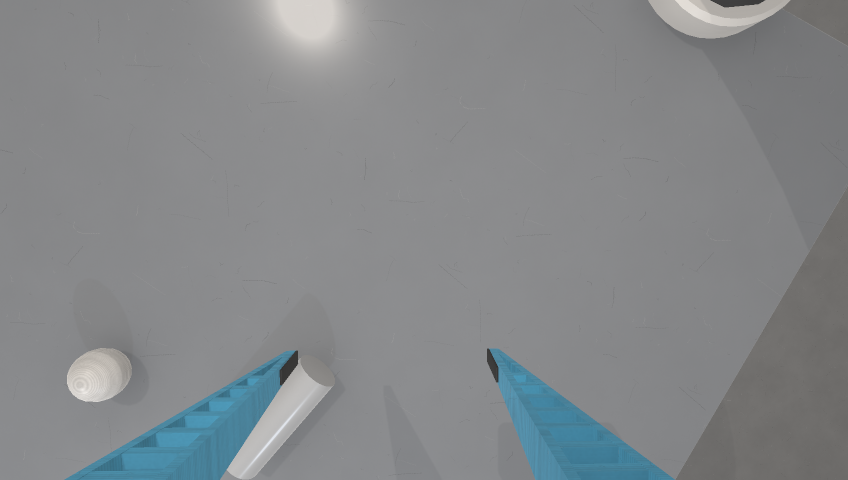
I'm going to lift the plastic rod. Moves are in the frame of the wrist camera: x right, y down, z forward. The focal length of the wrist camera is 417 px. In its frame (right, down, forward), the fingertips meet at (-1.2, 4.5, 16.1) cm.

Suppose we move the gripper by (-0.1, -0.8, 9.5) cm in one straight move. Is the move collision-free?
Yes

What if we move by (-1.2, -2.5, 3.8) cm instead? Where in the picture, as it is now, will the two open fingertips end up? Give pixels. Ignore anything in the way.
(297, 283) and (450, 281)

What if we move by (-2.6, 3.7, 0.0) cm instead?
(231, 453) and (420, 451)
